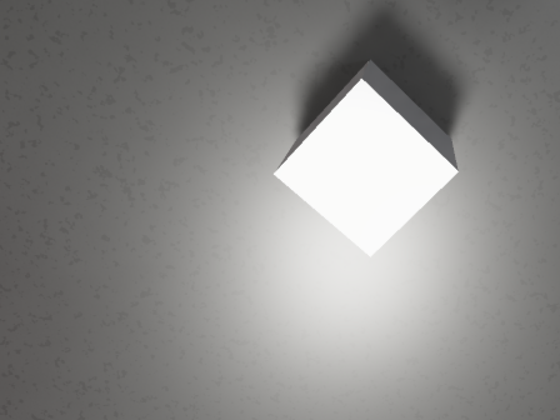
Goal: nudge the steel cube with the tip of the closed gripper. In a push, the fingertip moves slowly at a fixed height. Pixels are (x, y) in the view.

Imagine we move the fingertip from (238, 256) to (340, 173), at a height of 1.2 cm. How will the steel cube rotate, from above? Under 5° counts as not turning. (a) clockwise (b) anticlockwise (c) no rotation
c
